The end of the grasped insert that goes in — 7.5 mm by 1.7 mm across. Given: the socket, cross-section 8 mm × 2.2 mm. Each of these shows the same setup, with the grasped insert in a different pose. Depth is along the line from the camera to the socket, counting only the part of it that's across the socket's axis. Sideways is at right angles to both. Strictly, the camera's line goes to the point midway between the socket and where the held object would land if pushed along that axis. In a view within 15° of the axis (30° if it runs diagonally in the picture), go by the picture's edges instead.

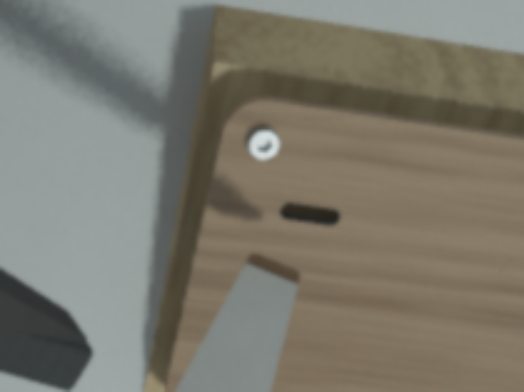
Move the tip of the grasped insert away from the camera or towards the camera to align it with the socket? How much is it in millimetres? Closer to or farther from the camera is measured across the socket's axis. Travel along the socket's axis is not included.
Towards, 2 mm
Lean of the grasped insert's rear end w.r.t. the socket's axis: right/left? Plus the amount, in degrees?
Left, 16°
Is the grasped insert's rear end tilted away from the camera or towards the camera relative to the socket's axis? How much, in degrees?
Towards, 7°
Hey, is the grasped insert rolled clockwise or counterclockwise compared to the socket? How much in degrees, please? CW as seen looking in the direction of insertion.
Clockwise, 8°
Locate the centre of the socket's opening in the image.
x=310, y=214
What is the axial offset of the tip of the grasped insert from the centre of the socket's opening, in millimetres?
8 mm

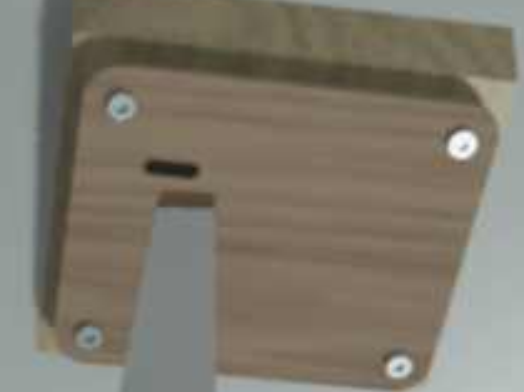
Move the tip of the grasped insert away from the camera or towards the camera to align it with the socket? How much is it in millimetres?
Away, 9 mm
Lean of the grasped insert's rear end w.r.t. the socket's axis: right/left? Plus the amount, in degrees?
Left, 7°
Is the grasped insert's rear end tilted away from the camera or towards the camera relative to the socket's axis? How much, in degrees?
Away, 3°
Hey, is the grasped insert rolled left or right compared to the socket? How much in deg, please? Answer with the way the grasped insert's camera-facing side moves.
Left, 8°
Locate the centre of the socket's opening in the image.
x=171, y=169
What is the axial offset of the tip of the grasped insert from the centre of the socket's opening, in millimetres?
26 mm

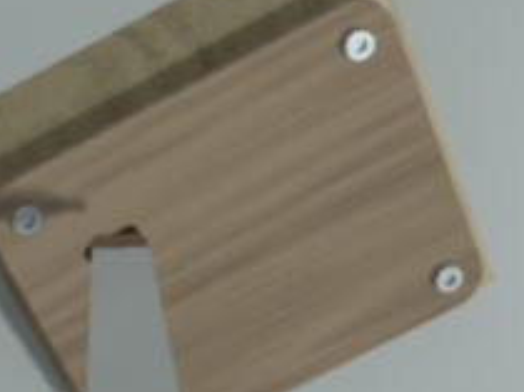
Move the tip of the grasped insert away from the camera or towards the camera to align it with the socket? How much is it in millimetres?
Away, 4 mm
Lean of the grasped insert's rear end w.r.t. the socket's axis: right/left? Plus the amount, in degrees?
Left, 9°
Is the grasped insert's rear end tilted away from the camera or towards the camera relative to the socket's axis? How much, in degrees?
Away, 2°
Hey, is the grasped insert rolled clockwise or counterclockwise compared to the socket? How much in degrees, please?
Clockwise, 25°
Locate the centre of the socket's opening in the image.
x=111, y=243
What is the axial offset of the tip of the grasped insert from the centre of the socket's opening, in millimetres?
9 mm

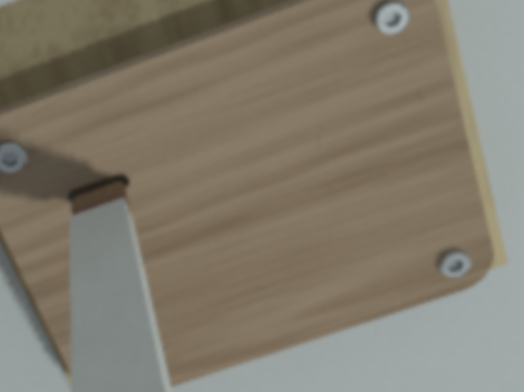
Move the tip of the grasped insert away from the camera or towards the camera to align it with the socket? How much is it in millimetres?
0 mm
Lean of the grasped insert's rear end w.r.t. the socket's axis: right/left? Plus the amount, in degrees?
0°
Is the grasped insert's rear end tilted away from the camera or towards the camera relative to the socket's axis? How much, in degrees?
0°
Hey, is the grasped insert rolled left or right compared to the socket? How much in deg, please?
0°
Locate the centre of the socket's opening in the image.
x=98, y=189
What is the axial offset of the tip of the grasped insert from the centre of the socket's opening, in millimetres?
1 mm

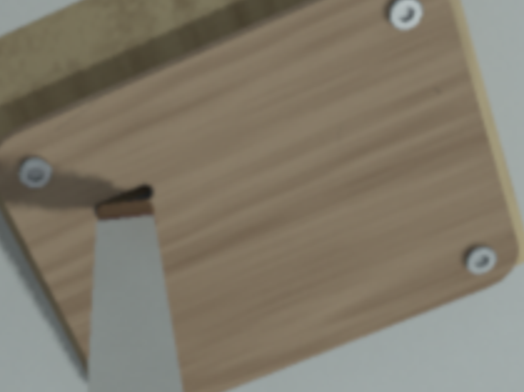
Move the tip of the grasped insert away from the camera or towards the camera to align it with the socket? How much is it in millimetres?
0 mm
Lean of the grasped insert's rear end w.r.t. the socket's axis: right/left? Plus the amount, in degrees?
Left, 4°
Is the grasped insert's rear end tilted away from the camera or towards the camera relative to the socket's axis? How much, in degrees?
Away, 1°
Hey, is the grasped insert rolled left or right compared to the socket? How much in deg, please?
Right, 16°
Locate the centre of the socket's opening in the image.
x=123, y=201
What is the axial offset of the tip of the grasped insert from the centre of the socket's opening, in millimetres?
2 mm

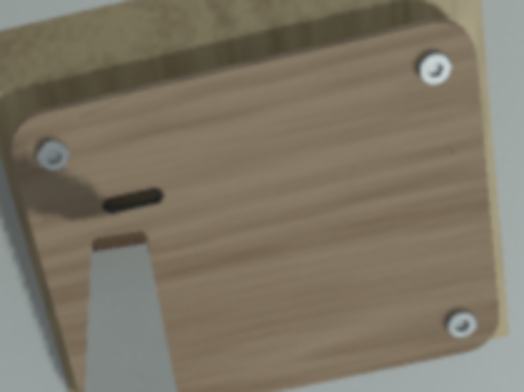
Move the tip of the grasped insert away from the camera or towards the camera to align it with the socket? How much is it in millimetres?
Towards, 3 mm
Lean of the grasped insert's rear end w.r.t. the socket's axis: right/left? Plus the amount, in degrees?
0°
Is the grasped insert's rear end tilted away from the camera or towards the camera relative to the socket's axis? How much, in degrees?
0°
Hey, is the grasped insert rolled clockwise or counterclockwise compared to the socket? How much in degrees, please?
Clockwise, 4°
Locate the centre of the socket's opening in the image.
x=133, y=200
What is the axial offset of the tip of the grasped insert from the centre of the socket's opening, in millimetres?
5 mm

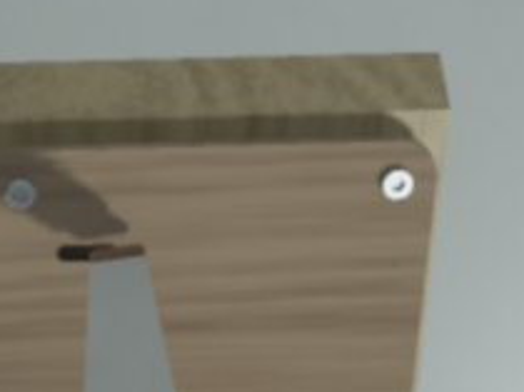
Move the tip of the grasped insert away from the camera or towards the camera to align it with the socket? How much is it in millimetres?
Away, 1 mm
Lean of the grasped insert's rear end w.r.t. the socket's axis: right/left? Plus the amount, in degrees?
Left, 1°
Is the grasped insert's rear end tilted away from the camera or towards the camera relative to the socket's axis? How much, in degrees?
Away, 1°
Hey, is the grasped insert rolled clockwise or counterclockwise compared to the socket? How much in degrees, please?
Counterclockwise, 7°
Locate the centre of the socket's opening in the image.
x=87, y=253
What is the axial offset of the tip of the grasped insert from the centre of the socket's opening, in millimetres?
3 mm

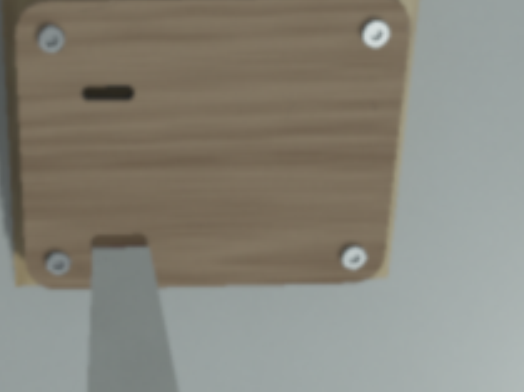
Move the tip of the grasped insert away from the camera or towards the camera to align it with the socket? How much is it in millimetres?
0 mm
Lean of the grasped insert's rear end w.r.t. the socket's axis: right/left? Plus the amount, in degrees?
0°
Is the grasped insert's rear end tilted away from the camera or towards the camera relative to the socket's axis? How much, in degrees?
0°
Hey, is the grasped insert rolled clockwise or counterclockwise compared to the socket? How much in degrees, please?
0°
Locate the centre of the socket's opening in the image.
x=108, y=93
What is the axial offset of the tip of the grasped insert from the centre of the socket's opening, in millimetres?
49 mm
